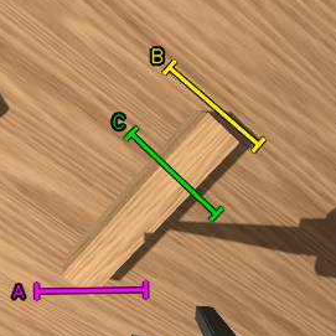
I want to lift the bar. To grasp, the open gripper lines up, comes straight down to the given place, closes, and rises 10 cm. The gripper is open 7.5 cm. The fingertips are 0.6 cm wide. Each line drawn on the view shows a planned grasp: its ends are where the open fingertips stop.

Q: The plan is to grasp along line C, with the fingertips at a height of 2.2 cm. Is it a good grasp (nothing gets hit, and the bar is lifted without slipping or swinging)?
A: Yes
